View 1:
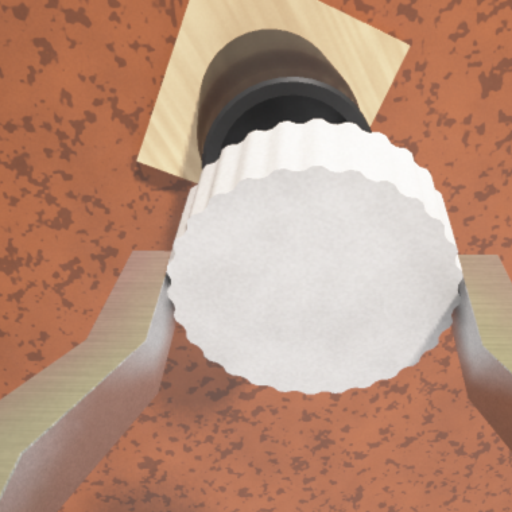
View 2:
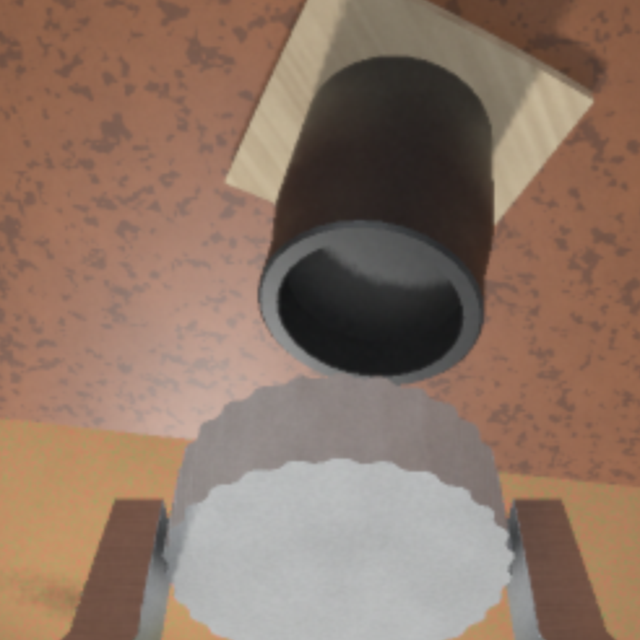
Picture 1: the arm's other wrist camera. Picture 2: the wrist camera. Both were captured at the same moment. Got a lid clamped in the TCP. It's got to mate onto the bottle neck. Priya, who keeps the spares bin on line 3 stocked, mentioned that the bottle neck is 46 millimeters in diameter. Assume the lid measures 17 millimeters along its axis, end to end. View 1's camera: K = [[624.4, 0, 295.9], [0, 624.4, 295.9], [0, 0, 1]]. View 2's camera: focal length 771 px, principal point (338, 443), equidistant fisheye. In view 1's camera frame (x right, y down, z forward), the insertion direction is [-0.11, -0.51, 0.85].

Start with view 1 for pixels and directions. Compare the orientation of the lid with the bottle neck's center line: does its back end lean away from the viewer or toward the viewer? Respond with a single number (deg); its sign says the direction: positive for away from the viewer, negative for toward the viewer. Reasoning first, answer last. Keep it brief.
If it were straight, the lid would be seen about 27° from end-on
It's seen about 35° from end-on
Its back end leans 35 - 27 = 8° away from the viewer, so its leading end points toward the viewer
Answer: 8

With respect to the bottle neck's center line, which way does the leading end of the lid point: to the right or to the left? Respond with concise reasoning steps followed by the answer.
Leading end at (313, 243)
10 mm back along its center line: (313, 274)
If it were straight, that would be at (321, 266)
The difference has a component of 9.5 px to the left
At about 5.33 px/mm, that's 9.5 / 5.33 = 1.8 mm
Its back end leans asin(1.8 / 10) = 10° that way, so its leading end points to the right
Answer: right

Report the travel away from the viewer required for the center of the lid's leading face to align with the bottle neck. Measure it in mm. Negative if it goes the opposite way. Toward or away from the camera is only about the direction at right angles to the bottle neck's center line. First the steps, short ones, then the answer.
View 1: leading end at (313, 243), bottle neck at (290, 169)
View 2: leading end at (338, 497), bottle neck at (369, 314)
Let g be the gap along the axis, d the offset away from view 1's camera, and s the offset to the right in view 1
s ≈ 0.0 mm
In view 1 it looks 15.4 mm out along the axis: 0.34 g + 0.94 d = 15.4
In view 2 it looks 30.4 mm out along the axis: 0.7 g - 0.66 d + 0.26 s = 30.4
Solving: g = 43.9 mm, d = 0.5 mm
Answer: -0.5
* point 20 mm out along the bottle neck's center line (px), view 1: (299, 197)
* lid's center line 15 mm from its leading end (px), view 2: (338, 571)
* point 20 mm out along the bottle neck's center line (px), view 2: (356, 390)
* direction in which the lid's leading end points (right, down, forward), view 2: [0.00, -0.70, 0.71]
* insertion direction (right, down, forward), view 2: [0.14, -0.80, 0.58]
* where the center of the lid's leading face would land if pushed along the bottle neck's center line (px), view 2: (368, 313)
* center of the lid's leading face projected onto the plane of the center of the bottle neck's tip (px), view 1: (291, 170)
